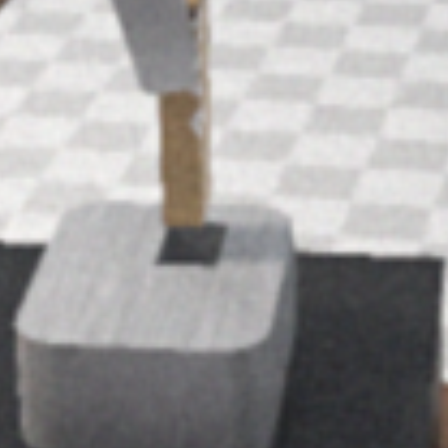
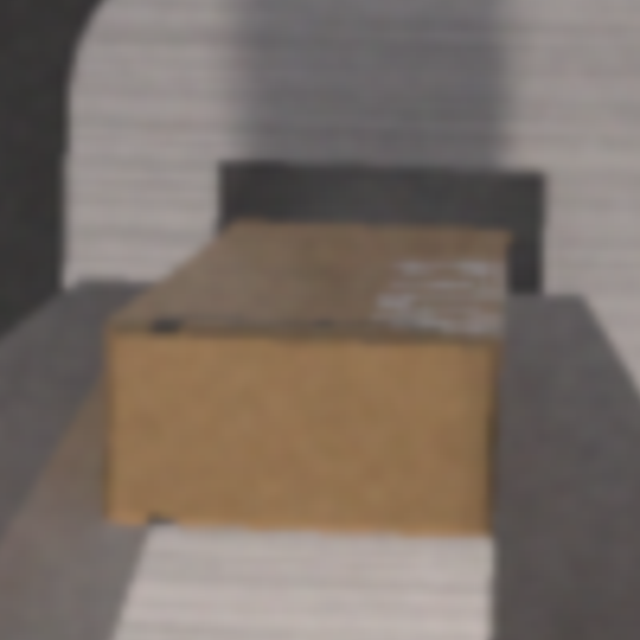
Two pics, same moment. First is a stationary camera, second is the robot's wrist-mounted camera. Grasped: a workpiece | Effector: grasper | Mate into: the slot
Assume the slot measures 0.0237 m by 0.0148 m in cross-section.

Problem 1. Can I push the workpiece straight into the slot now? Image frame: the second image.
Yes. It's lined up and straight, so guide it straight in.
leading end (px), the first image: (187, 210)
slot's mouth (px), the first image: (192, 243)
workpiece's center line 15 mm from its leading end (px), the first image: (185, 151)
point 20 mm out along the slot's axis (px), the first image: (190, 165)
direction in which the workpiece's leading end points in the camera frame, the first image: [0.07, 0.89, 0.45]
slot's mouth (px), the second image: (378, 268)
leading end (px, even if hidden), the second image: (370, 295)
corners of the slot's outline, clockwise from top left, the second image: (217, 158), (547, 171), (539, 377), (211, 363)
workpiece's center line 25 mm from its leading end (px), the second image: (344, 345)
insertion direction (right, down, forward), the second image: [0.12, -0.01, 0.99]
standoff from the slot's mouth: 8.7 mm
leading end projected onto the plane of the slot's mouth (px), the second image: (377, 281)
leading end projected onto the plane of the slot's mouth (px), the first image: (188, 243)
